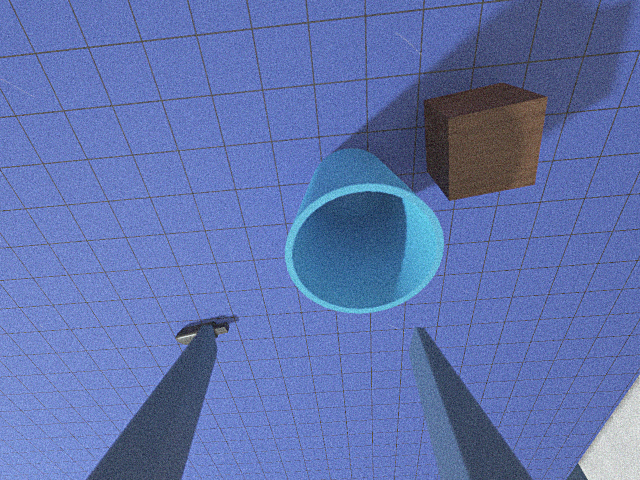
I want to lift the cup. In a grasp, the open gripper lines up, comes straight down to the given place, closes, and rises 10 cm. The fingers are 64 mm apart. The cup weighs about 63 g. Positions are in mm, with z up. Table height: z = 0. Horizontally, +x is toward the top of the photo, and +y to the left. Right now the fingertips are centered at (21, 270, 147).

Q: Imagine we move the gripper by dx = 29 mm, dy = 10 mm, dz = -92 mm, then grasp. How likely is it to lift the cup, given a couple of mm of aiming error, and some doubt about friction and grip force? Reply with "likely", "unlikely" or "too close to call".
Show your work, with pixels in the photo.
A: Open fingertips: (231, 154) and (357, 156)
Their height above the table: 55 mm
Way in: a finger hits the cup at (367, 184).
Answer: unlikely

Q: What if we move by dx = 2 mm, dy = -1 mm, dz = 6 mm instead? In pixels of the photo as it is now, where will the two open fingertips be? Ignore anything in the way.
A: (211, 348) and (420, 349)

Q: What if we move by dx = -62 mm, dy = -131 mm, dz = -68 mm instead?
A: (480, 316) and (586, 317)

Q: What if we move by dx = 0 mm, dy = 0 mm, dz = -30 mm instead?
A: (234, 277) and (393, 279)

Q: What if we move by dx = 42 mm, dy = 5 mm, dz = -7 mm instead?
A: (175, 211) and (410, 214)
